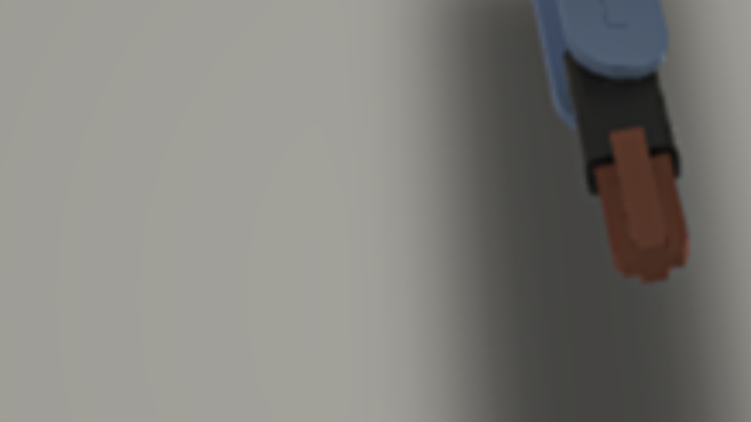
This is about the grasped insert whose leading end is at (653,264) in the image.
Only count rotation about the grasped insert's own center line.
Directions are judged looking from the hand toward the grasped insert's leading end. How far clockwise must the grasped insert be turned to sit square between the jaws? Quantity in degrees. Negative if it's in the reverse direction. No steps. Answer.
-16

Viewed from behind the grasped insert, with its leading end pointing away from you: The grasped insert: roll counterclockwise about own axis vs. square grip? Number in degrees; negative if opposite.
-16
